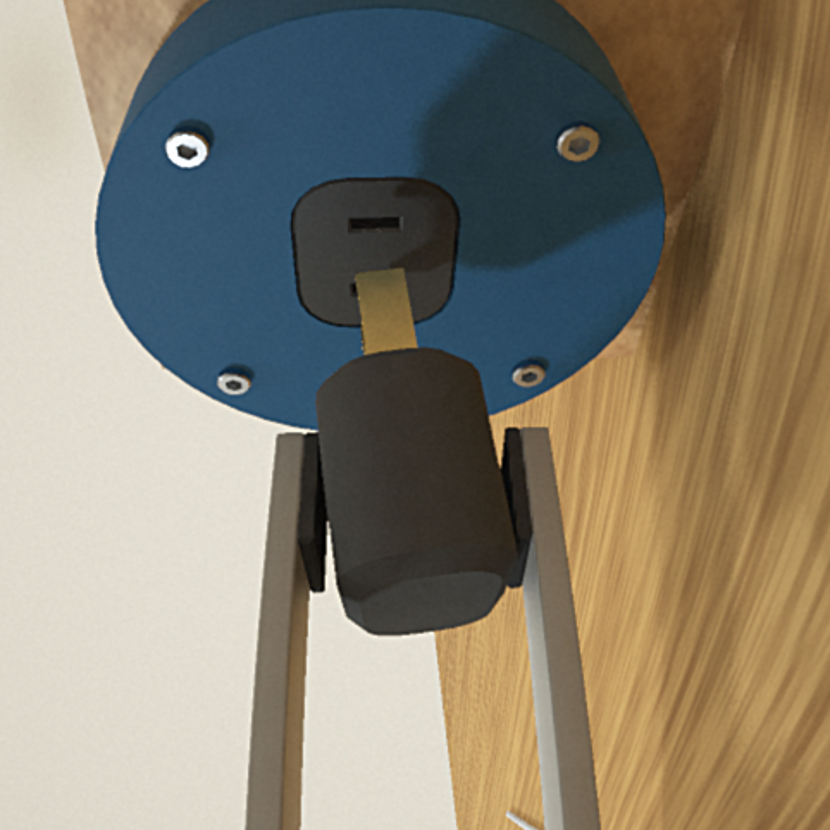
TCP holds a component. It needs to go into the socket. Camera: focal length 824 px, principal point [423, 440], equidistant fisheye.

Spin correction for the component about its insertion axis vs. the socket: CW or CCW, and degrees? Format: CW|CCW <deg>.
CW 3

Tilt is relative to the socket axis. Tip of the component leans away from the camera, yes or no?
No

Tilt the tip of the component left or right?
Right

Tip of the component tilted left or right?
Left

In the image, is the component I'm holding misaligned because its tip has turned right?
No
